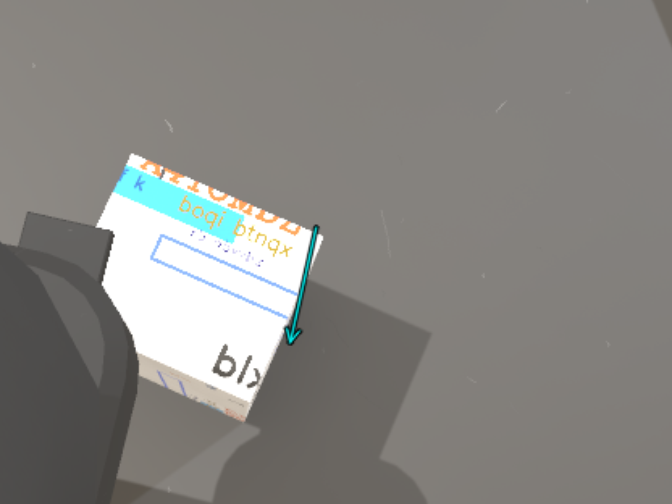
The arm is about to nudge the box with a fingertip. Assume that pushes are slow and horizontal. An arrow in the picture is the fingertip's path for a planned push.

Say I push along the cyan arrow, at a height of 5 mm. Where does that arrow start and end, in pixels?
From (316, 227) to (290, 342)

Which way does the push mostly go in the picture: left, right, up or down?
down

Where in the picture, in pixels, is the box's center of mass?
(193, 301)

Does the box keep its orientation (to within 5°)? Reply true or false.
false
